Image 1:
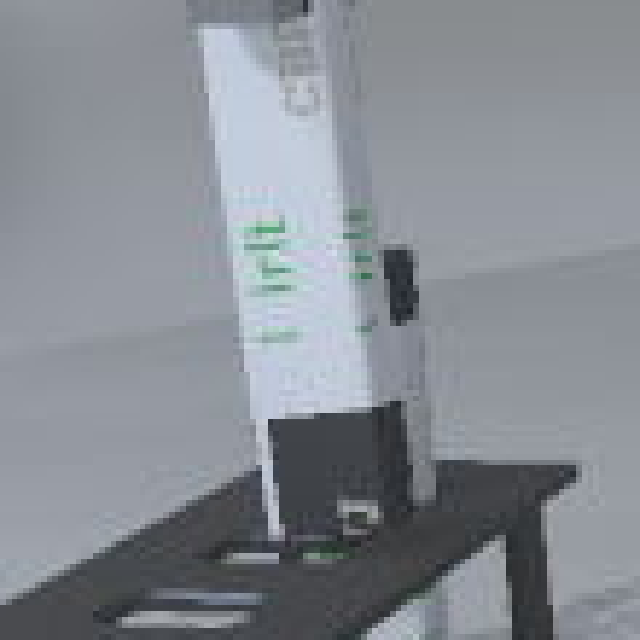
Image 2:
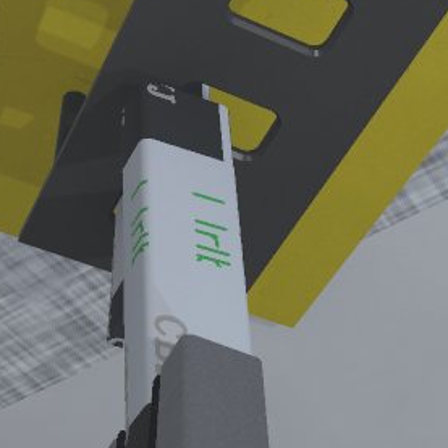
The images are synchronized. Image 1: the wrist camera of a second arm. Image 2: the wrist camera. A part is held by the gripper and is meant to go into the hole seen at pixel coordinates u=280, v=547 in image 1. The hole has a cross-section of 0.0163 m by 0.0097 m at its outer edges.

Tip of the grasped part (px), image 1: (344, 527)
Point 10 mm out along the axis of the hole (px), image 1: (272, 457)
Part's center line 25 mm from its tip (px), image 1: (312, 297)
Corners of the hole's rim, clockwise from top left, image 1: (194, 557), (236, 533), (366, 536), (327, 561)
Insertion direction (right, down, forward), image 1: [0.09, 0.99, 0.05]
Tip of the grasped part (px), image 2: (175, 111)
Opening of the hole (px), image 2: (221, 122)
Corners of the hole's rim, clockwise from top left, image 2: (187, 80), (281, 117), (253, 161), (162, 126)
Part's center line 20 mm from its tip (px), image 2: (180, 205)
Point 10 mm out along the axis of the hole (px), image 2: (222, 161)
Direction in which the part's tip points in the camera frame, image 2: [-0.07, -0.78, 0.62]
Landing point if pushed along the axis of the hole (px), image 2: (175, 102)
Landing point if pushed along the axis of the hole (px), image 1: (346, 549)

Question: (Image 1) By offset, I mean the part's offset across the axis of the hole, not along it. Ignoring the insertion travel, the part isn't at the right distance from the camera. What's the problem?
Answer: It's too close to the camera.

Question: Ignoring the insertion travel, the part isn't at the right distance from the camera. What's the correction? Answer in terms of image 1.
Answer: Move it farther from the camera.

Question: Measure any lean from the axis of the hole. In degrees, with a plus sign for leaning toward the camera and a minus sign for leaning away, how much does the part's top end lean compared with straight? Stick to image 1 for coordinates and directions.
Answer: -6°

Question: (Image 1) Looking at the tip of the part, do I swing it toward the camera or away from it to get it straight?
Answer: Away

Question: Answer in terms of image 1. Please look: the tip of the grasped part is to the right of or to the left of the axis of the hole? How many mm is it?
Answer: Right, 7.1 mm

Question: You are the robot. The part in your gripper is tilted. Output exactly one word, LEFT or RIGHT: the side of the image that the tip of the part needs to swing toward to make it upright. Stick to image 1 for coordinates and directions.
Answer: LEFT

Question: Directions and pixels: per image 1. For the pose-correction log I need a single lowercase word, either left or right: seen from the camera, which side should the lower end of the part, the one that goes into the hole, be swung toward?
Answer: left

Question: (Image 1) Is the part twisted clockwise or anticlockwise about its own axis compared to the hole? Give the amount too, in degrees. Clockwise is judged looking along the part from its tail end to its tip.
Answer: 0 degrees
